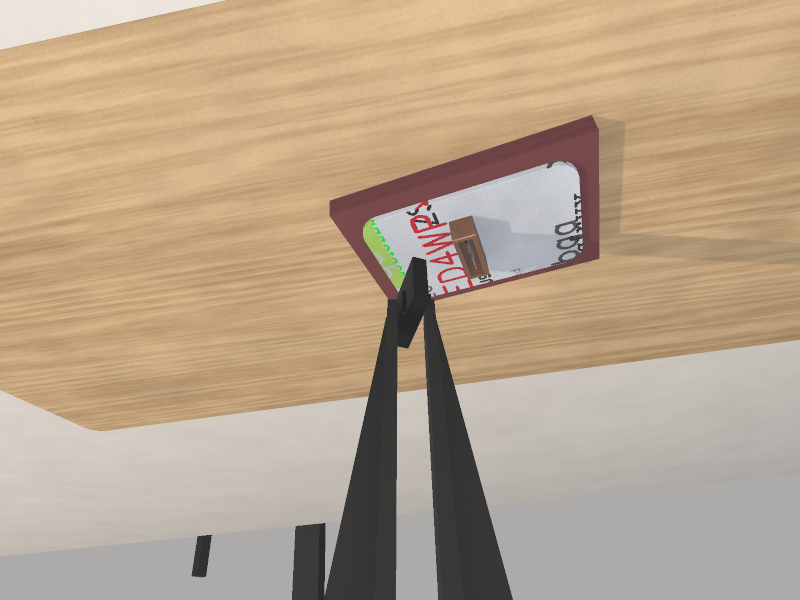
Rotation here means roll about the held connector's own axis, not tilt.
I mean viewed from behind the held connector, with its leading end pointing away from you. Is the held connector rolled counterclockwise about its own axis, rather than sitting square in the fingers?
No
